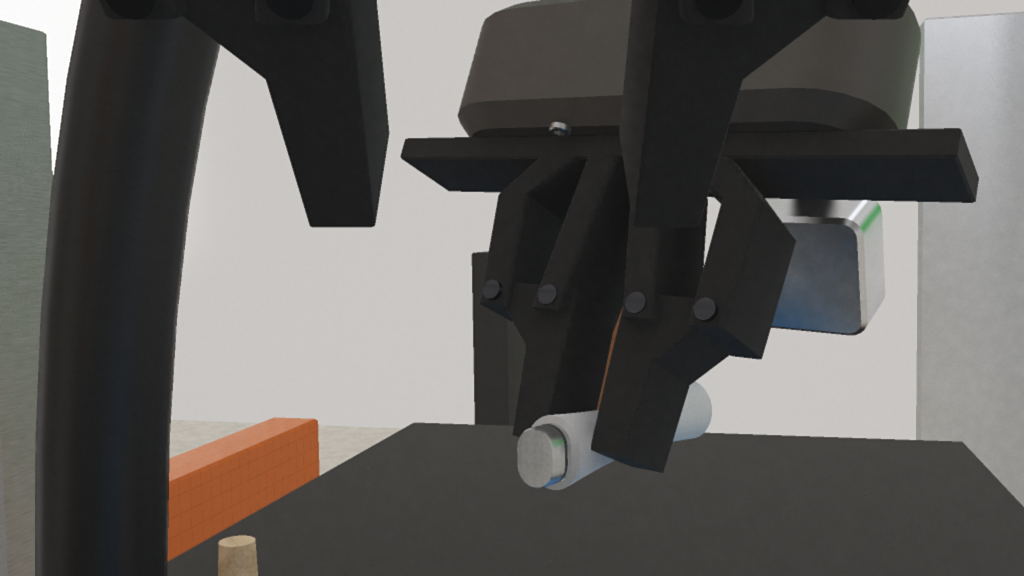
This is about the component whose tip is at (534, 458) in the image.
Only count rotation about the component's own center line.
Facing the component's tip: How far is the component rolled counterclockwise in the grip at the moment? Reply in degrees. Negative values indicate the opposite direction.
4
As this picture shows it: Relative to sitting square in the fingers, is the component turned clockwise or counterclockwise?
counterclockwise
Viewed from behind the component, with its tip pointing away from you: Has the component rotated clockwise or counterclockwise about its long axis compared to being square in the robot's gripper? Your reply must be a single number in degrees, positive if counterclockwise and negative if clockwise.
-4
